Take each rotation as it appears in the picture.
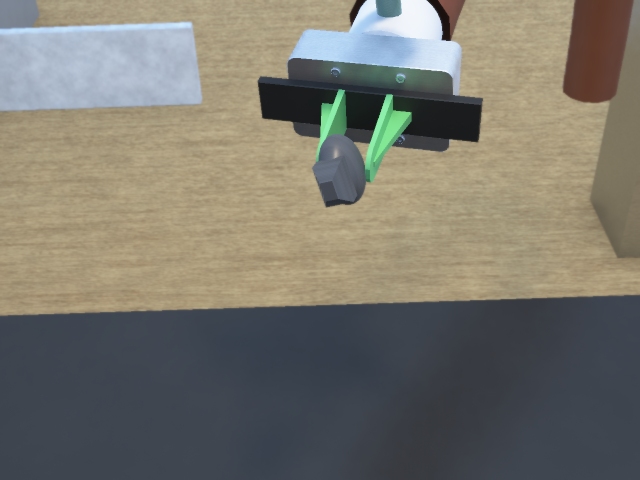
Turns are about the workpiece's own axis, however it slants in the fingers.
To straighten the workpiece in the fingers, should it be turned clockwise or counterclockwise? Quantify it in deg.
Clockwise, 19.9°
